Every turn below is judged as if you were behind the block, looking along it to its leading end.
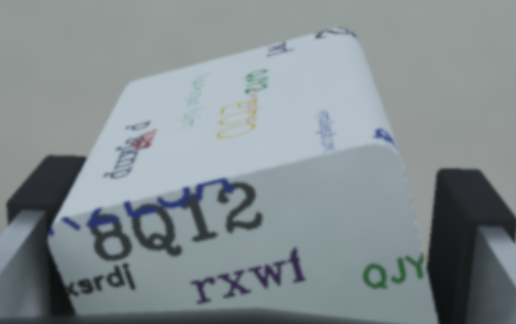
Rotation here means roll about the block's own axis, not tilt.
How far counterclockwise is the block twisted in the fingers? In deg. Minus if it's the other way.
17
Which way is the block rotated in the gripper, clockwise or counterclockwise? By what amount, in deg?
17° counterclockwise
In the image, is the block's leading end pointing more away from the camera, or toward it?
Away
